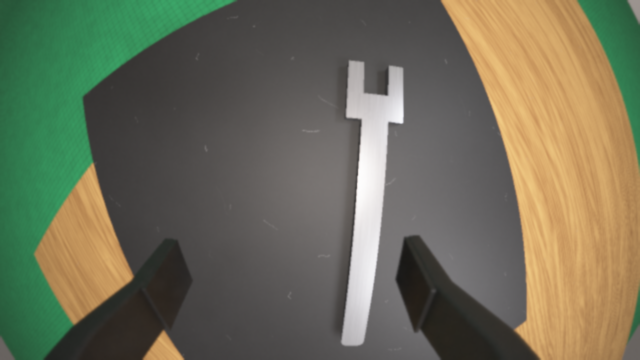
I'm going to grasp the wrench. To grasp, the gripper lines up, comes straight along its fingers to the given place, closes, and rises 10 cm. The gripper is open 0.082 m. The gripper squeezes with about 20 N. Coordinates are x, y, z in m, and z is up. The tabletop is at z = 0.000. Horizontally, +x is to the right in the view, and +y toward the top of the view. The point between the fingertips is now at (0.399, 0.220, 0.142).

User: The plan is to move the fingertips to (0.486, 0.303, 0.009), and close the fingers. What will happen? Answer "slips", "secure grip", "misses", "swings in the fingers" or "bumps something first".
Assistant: bumps something first

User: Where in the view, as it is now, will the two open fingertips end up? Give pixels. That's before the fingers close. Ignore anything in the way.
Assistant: (356, 112) and (440, 115)

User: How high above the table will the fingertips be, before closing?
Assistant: 0.009 m

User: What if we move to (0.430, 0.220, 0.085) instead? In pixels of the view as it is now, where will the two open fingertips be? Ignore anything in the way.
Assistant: (281, 229) and (417, 223)

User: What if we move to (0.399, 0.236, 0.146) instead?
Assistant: (176, 222) and (405, 218)

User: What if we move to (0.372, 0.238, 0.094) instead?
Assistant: (182, 199) and (324, 196)

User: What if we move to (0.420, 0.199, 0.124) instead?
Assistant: (251, 291) and (425, 281)
